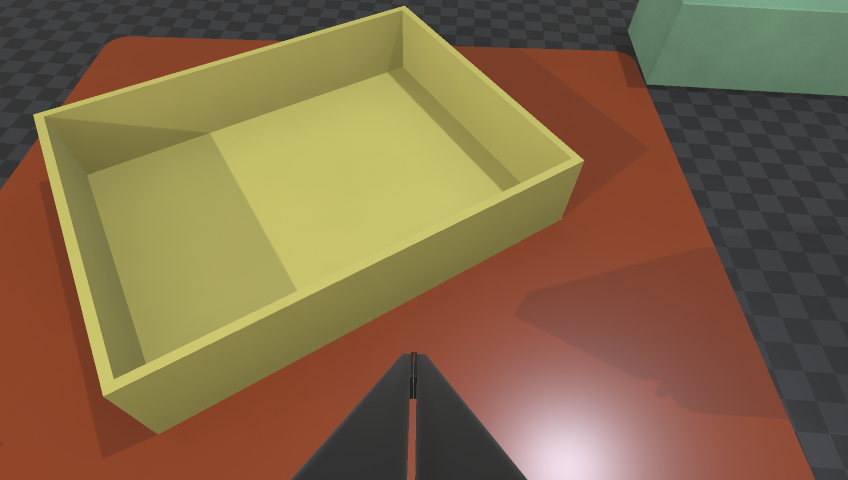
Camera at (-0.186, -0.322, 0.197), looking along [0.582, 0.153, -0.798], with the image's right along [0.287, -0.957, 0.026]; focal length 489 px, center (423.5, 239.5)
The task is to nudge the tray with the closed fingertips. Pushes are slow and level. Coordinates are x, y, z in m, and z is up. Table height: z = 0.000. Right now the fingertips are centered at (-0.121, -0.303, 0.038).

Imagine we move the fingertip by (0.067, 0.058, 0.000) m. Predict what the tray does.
It slides along with almost no turn.

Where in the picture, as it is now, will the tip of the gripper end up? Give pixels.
(332, 187)
